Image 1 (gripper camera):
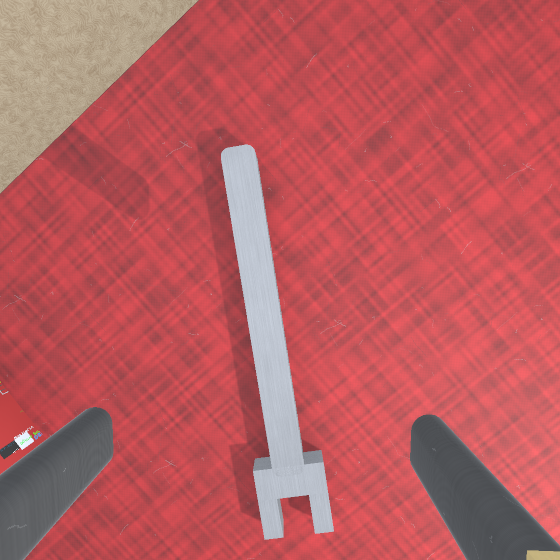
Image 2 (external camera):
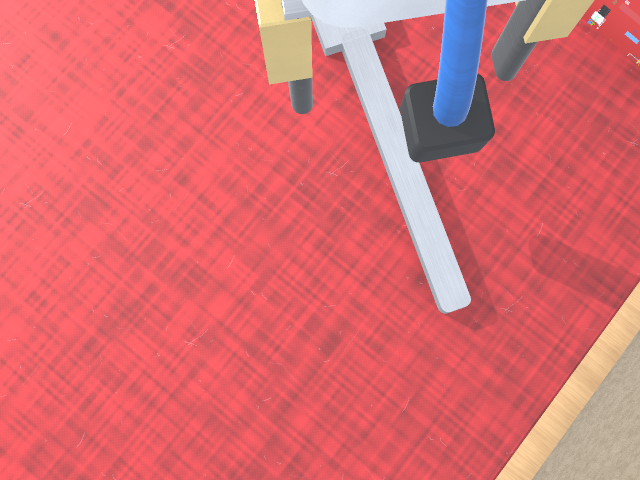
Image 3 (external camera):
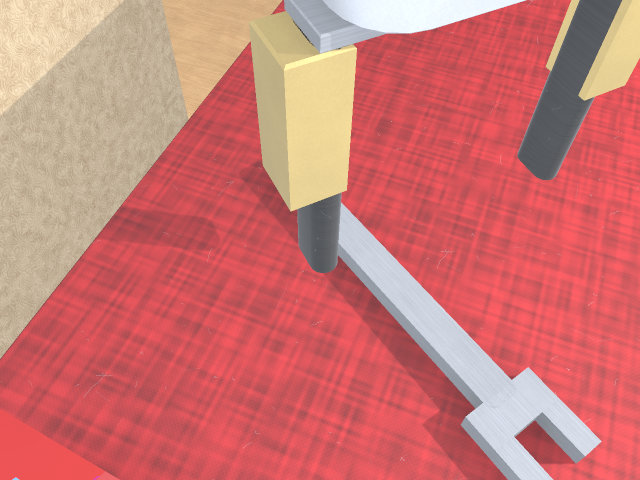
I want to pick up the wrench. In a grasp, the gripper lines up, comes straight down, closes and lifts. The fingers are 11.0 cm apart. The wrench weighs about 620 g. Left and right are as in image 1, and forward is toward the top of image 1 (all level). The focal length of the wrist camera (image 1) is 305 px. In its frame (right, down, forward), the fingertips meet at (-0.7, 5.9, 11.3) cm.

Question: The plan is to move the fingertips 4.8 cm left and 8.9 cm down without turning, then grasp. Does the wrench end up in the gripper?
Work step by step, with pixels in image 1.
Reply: Open fingertips: (118, 358) and (283, 360)
Their height above the table: 0.8 cm
Way in: a finger hits the wrench at (283, 374).
Answer: No.

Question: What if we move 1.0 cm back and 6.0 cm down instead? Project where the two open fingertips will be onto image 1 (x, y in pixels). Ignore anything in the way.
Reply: (173, 392) and (367, 396)
